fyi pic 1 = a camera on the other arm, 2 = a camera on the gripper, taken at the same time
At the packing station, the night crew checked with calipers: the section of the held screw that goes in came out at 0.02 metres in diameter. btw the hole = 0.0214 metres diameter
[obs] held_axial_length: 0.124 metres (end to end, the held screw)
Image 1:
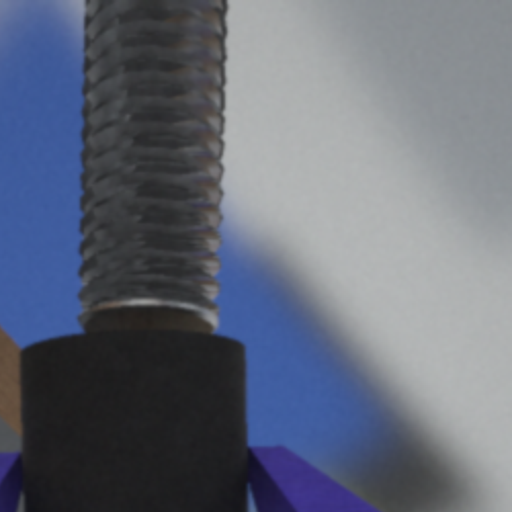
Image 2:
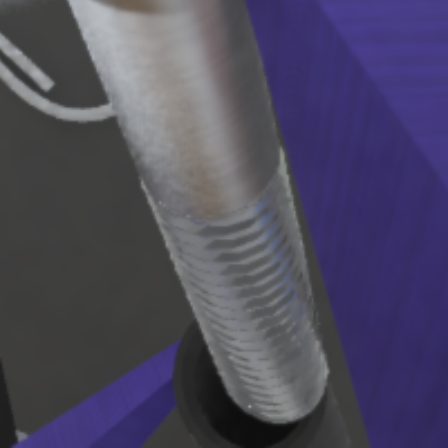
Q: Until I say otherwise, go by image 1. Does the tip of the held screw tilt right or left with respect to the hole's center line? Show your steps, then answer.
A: Tip at (148,330)
30 mm back along its center line: (153,114)
If it were straight, that would be at (143,108)
The difference has a component of 9.8 px right
At about 7.28 px/mm, that's 9.8 / 7.28 = 1.3 mm
Its tail end leans asin(1.3 / 30) = 2° that way, so its tip points left
Final answer: left

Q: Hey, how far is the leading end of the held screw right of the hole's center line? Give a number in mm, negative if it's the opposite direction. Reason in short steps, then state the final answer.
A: Tip at (148,330), hole at (132,355)
Gap along the axis ≈ 4.4 mm
Pushed straight in, it lands at (148,361)
Its miss has a component of 16.5 px right
Scale that way ≈ 7.46 px/mm
Offset = 16.5 / 7.46 = 2.2 mm
Final answer: 2.2

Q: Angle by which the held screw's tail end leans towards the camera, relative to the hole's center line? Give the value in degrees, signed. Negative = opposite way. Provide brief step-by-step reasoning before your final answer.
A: Tip at (148,330)
30 mm back along its center line: (153,114)
If it were straight, that would be at (143,108)
The difference has a component of 5.5 px farther from the camera
At about 4.27 px/mm, that's 5.5 / 4.27 = 1.3 mm
Its tail end leans asin(1.3 / 30) = 2° that way, so its tip points closer to the camera
Final answer: -2

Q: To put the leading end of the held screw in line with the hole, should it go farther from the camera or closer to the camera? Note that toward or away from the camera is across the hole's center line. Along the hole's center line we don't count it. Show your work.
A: Image 1: tip at (148,330), hole at (132,355)
Image 2: tip at (272,363), hole at (246,376)
Let g be the gap along the axis, d the offset away from image 1's camera, and s the offset to the right in image 1
s ≈ 2.2 mm
In image 1 it looks 3.3 mm out along the axis: 0.98 g - 0.18 d = 3.3
In image 2 it looks 5.3 mm across the axis (right is positive): 1.0 d + 0.04 s = 5.3
Solving: g = 4.3 mm, d = 5.2 mm
Final answer: closer
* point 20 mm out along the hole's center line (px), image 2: (221,323)
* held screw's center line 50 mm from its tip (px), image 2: (224,208)
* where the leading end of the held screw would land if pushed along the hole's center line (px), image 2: (277,374)
